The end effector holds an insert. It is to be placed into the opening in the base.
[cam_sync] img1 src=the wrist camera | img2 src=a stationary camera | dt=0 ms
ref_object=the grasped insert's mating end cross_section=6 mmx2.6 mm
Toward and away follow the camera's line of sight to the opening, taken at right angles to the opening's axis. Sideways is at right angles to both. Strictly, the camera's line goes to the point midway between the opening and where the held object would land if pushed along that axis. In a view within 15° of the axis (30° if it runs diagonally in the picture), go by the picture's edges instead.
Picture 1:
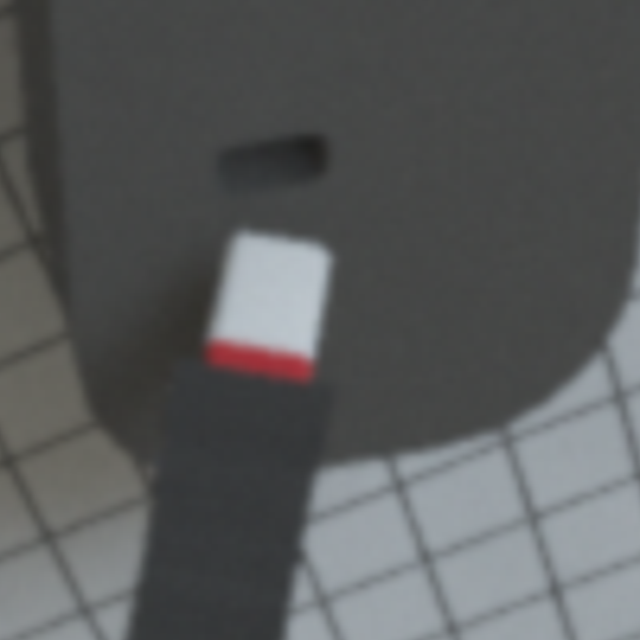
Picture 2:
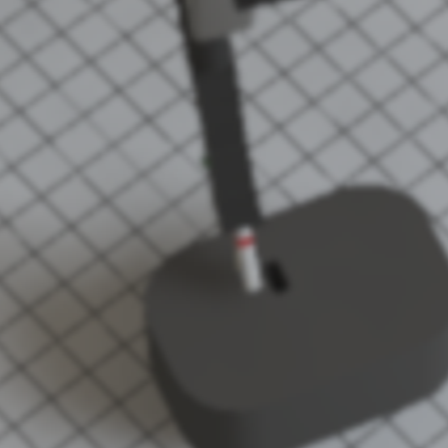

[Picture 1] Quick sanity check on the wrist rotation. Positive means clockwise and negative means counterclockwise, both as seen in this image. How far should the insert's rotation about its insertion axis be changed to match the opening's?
-11°

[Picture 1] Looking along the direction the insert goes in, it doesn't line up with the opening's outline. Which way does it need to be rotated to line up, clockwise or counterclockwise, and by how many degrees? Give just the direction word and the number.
counterclockwise 11

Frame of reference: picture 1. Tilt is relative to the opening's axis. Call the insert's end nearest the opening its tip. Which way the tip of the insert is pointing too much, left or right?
It points too much to the right.

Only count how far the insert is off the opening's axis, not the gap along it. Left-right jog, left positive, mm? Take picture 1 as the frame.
-1 mm

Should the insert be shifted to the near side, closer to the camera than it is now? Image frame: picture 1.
Yes

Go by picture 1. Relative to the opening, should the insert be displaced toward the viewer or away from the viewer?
Toward the viewer
